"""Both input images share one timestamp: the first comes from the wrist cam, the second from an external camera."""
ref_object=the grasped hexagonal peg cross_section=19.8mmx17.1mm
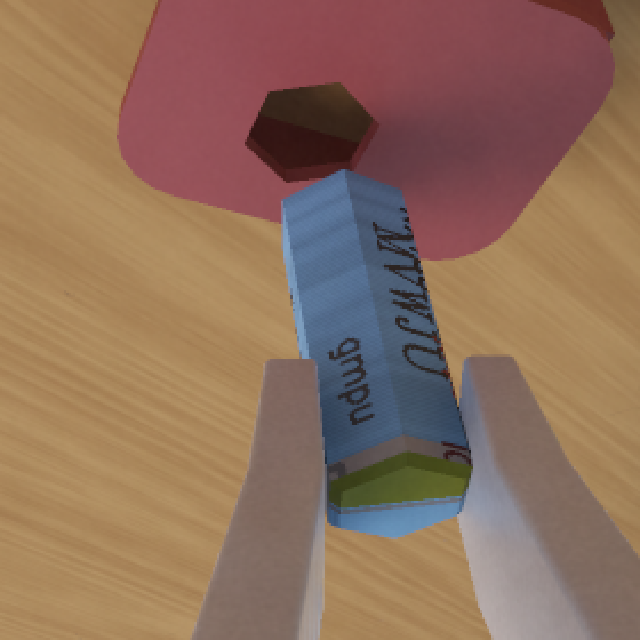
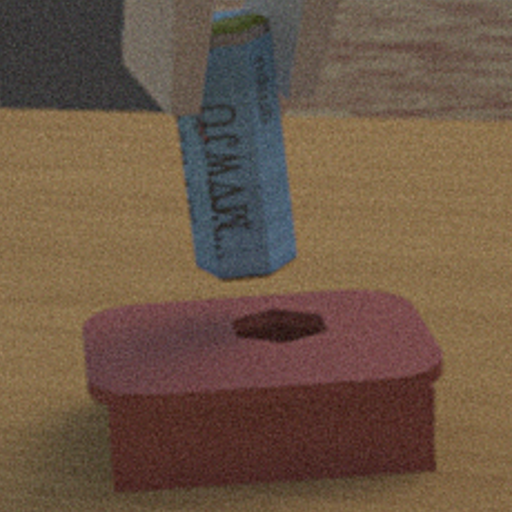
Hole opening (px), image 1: (311, 134)
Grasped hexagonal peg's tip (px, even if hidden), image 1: (339, 213)
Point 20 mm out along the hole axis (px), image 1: (320, 229)
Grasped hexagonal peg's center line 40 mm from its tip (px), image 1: (387, 440)
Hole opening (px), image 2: (279, 325)
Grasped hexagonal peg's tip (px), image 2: (247, 266)
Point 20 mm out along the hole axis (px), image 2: (275, 227)
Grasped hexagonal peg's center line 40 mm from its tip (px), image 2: (222, 67)
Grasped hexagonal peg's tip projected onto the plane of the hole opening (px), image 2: (249, 320)
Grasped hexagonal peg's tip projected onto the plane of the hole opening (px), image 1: (334, 162)
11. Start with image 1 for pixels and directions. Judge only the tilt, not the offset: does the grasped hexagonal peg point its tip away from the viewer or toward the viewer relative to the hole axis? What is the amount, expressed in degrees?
Toward, 1.8 degrees
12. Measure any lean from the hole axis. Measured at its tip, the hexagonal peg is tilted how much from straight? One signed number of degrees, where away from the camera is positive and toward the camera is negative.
-1.8°
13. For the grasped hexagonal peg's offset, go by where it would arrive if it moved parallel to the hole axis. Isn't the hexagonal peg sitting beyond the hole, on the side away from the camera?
Yes
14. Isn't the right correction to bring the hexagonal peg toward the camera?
Yes
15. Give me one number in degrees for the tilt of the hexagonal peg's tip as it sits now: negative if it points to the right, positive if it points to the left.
+4.3°
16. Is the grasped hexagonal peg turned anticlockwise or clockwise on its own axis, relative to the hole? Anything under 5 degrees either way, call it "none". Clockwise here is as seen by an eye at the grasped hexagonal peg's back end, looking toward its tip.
Anticlockwise
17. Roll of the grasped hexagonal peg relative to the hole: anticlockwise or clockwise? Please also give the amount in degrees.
Anticlockwise, 21.6 degrees
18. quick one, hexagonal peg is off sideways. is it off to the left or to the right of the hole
to the right
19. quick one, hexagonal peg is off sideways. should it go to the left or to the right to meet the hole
to the left
